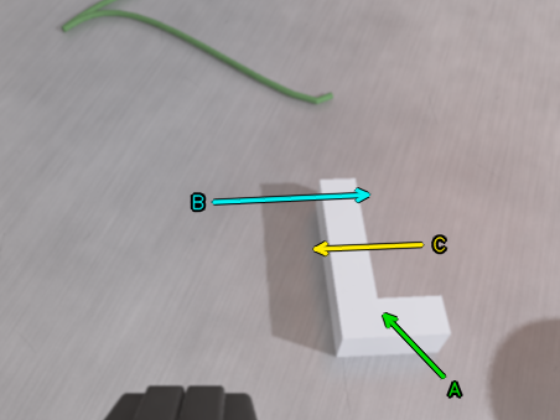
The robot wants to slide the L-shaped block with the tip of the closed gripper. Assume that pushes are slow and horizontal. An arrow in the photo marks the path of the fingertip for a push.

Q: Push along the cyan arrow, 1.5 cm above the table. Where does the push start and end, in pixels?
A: From (214, 202) to (367, 194)

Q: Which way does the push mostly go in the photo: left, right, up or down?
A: right

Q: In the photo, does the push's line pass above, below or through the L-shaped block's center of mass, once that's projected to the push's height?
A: Above it

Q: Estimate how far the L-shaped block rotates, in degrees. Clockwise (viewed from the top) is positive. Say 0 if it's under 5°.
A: 37
